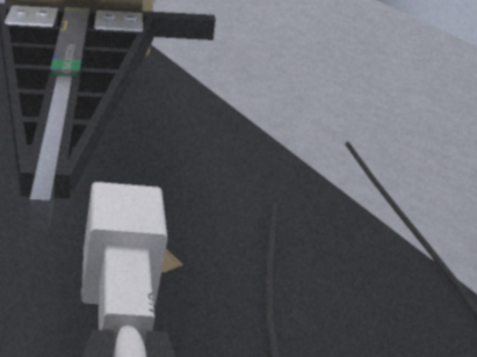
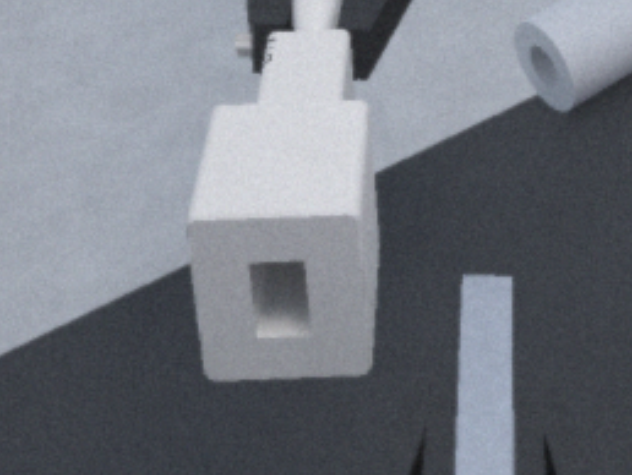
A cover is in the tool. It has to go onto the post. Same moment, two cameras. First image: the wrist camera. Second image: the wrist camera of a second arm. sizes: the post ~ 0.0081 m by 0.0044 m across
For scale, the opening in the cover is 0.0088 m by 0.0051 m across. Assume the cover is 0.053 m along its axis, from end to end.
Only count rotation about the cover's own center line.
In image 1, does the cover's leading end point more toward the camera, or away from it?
away
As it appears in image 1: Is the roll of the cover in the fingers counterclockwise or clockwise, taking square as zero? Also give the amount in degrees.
5° clockwise
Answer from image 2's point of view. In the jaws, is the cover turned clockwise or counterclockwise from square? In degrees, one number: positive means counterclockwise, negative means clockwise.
5
